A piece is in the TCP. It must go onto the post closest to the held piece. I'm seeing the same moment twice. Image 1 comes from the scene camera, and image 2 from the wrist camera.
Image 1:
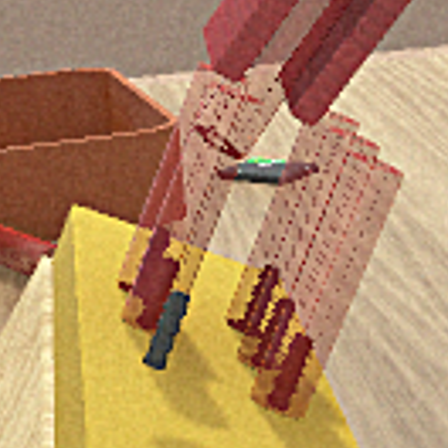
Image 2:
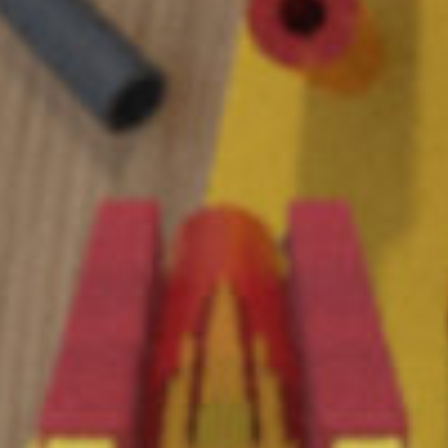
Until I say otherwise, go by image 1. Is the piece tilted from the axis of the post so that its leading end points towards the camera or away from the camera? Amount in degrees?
away, 6 deg

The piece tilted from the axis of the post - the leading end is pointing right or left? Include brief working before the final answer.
Leading end at [218, 141]
20 mm back along its center line: [286, 39]
If it were straight, that would be at [263, 25]
The difference has a component of 27.2 px right
At about 6.31 px/mm, that's 27.2 / 6.31 = 4.3 mm
Its tail end leans asin(4.3 / 20) = 12° that way, so its leading end points left
Answer: left

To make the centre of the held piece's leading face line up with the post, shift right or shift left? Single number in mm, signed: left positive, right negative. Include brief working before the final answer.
Leading end at [218, 141], post at [181, 293]
Gap along the axis ≈ 26.0 mm
Pushed straight on, it lands at [162, 287]
Its miss has a component of 19.8 px left
Scale that way ≈ 6.02 px/mm
Offset = 19.8 / 6.02 = 3.3 mm
Answer: -3.3
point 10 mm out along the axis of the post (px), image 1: [202, 238]
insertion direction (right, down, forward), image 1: [-0.36, 0.89, 0.27]
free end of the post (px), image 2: [294, 247]
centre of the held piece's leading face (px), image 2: [224, 257]
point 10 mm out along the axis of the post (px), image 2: [282, 252]
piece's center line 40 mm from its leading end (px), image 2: [224, 407]
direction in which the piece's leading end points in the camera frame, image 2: [0.00, -0.08, 1.00]
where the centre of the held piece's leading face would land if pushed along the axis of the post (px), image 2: [263, 242]
